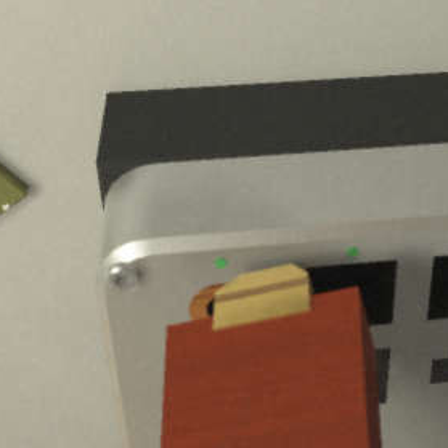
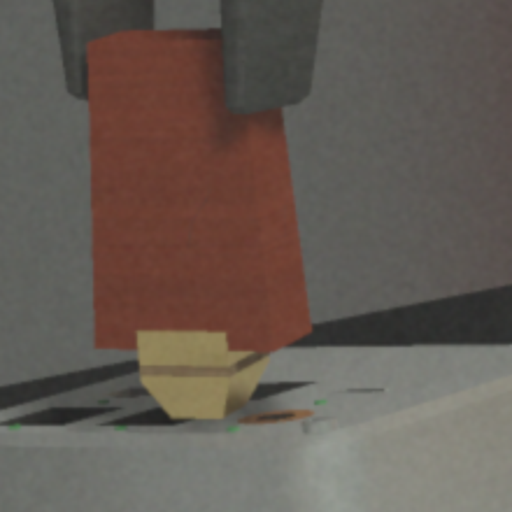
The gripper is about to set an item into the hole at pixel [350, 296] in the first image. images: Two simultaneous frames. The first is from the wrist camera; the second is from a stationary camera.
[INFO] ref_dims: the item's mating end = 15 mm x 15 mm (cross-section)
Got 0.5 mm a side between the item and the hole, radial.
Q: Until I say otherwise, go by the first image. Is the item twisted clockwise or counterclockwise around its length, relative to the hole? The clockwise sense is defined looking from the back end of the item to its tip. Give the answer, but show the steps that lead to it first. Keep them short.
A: Across its tip, its midline runs from [247, 292] to [297, 282]
Matched to the hole, that would run from [246, 288] to [297, 286]
So it's rolled about 13° counterclockwise
=> counterclockwise
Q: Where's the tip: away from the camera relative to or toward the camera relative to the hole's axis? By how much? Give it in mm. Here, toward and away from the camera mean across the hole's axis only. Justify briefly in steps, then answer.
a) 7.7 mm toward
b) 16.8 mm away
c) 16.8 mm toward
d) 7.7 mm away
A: The first image: tip at [272, 287], hole at [350, 296]
The second image: tip at [208, 411], hole at [164, 416]
Let g be the gap along the axis, d the offset away from the first image's camera, and s the offset to the right in the first image
s ≈ -13.1 mm
In the first image it looks -4.2 mm out along the axis: 0.74 g + 0.67 d + 0.04 s = -4.2
In the second image it looks 0.0 mm out along the axis: 0.99 g + 0.12 d + 0.08 s = 0.0
Solving: g = 2.0 mm, d = -7.7 mm
=> a
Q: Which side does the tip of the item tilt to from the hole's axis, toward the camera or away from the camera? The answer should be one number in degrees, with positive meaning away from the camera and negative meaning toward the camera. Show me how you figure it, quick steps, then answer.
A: If it were straight, the item would be seen about 46° from end-on
It's seen about 44° from end-on
Its back end leans 46 - 44 = 2° toward the camera, so its tip points away from the camera
=> 2
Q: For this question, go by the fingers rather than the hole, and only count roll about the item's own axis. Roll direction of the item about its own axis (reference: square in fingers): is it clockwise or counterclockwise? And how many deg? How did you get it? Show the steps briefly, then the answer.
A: Across its tip, its midline runs from [247, 292] to [297, 282]
Square in the fingers, that would run from [246, 288] to [297, 286]
So it's rolled about 13° counterclockwise
=> counterclockwise, 13 degrees
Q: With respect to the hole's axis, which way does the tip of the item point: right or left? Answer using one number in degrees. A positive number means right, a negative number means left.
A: 4
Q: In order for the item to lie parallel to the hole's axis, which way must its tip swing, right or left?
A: left
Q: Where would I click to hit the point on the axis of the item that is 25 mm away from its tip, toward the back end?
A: [273, 412]
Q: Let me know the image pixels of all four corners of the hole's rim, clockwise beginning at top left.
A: [306, 267], [397, 259], [392, 323], [305, 332]
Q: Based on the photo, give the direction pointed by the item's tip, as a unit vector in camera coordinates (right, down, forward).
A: [-0.05, -0.46, 0.89]
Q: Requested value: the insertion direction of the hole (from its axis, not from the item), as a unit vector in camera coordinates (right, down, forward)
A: [-0.13, -0.49, 0.86]
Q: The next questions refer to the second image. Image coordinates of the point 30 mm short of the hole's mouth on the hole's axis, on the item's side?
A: [142, 227]
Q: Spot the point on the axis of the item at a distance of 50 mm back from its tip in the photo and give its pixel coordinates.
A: [183, 86]
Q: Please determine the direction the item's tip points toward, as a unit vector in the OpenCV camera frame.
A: [0.09, 0.94, 0.32]
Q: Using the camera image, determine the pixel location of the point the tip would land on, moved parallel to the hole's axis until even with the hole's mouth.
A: [210, 424]
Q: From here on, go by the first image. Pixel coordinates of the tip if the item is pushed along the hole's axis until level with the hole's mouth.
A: [271, 279]
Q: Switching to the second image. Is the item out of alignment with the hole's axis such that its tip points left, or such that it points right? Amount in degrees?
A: left, 2 degrees
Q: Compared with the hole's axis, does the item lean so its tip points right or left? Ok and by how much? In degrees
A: left, 2 degrees
